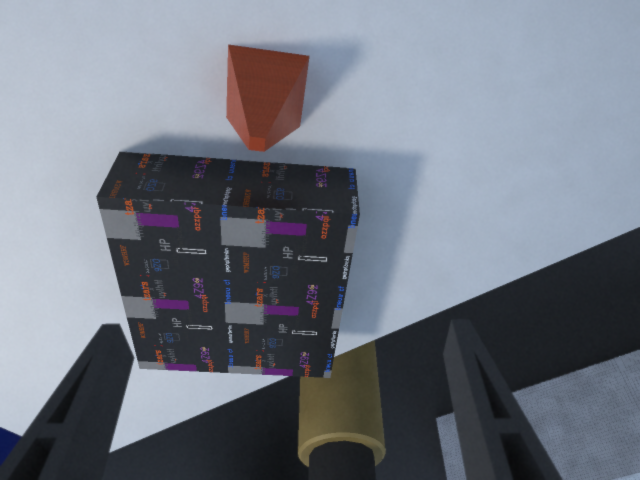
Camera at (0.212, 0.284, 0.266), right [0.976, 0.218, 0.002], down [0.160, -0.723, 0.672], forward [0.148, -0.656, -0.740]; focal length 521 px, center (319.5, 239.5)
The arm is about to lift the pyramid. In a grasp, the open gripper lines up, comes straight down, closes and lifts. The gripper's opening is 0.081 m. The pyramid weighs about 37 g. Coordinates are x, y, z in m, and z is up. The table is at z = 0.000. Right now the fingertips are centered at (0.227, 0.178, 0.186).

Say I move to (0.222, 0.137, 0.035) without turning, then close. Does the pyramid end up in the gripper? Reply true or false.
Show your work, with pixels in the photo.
Open fingertips: (198, 150) and (355, 147)
Their height above the table: 0.035 m
Way in: clear.
The fingers overlap it by 0.006 m from their tips.
They only catch its edge, so the first finger pushes it aside.
Answer: false
